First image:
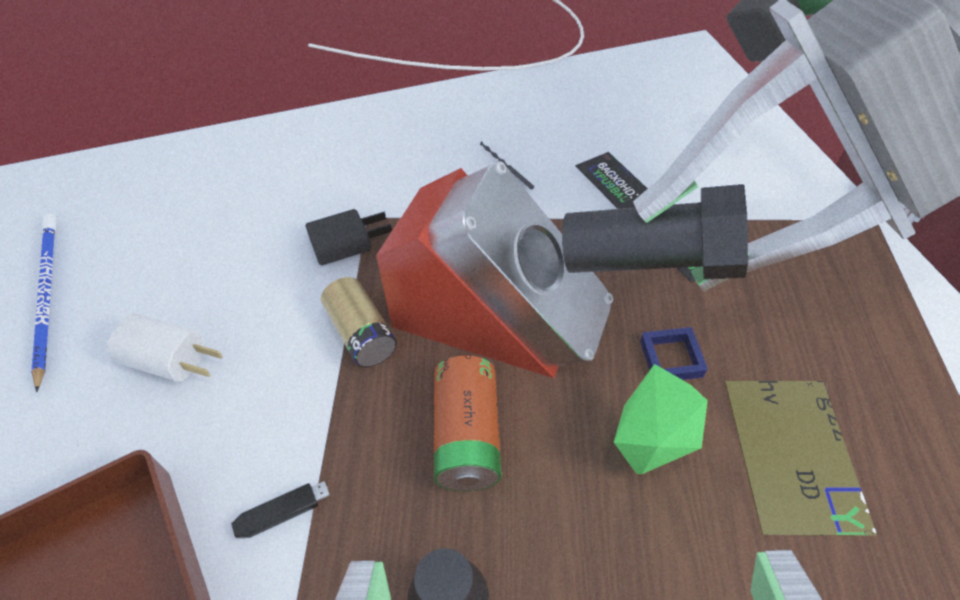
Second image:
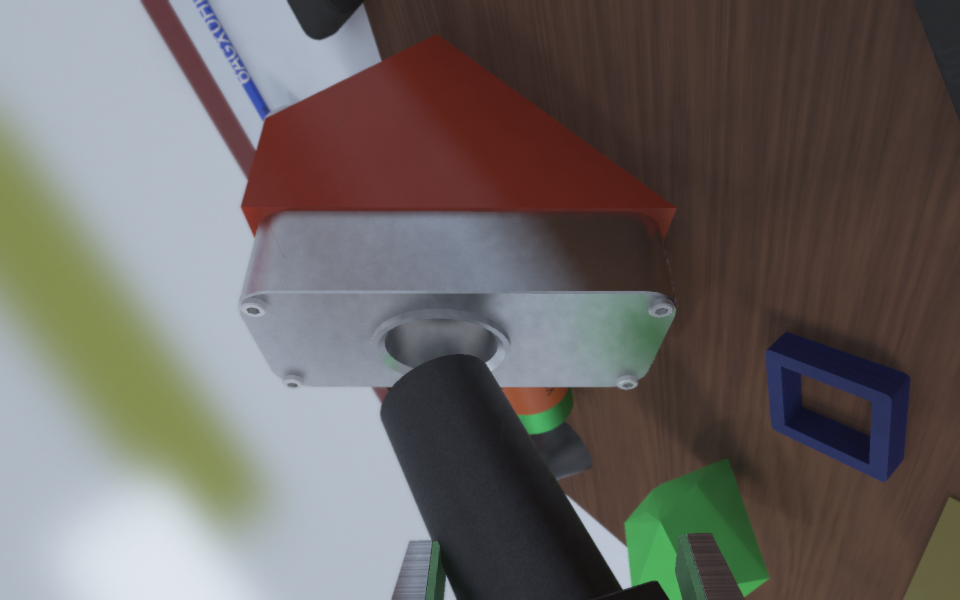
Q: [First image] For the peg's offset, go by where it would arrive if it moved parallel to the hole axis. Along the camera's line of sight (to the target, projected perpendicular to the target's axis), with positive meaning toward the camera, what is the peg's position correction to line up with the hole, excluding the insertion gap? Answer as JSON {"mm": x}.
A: {"mm": 4}

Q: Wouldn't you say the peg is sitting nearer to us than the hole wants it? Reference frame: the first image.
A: No

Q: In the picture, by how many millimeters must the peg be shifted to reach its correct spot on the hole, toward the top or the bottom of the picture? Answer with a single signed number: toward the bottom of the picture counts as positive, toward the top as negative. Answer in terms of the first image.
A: +3 mm

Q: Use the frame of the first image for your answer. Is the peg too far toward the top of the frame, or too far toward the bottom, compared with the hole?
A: Too far toward the top

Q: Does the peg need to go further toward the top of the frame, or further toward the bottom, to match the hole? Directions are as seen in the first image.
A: Further toward the bottom

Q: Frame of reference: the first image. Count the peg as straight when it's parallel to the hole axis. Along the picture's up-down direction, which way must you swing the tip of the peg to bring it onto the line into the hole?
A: Downward

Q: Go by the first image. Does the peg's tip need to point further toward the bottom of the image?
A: Yes

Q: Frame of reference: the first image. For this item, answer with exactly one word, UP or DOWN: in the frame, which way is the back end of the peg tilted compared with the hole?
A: DOWN

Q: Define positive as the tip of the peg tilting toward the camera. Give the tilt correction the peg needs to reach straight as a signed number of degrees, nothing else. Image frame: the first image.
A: -23.3

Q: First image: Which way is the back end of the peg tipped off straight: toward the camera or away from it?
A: The back end is tipped away from the camera.

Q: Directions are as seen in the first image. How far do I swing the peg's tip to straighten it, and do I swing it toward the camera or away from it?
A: 23.3°, away from the camera
